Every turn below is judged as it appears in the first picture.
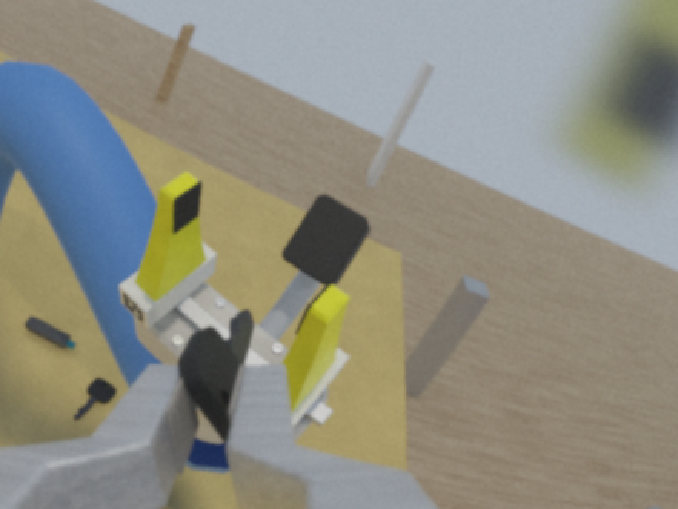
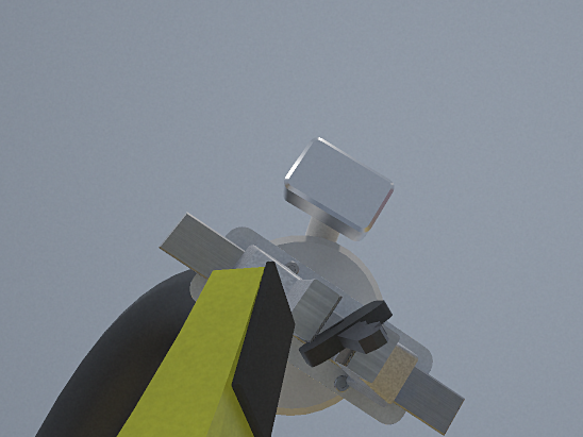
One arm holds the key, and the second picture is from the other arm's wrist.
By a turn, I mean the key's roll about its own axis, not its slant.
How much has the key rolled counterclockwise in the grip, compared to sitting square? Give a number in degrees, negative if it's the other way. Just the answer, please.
25

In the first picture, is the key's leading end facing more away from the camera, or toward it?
Away
